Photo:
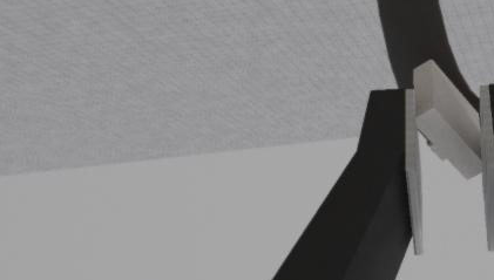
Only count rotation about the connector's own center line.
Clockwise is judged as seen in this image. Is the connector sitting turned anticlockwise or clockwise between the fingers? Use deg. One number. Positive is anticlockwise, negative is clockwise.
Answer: +32

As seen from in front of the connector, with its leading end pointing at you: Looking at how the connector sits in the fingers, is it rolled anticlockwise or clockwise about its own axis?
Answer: clockwise

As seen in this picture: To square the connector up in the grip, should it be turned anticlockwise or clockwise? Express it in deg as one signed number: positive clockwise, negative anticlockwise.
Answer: +32

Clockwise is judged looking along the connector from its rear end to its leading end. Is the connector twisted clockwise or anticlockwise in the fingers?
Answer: anticlockwise

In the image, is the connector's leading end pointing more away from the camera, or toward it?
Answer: away
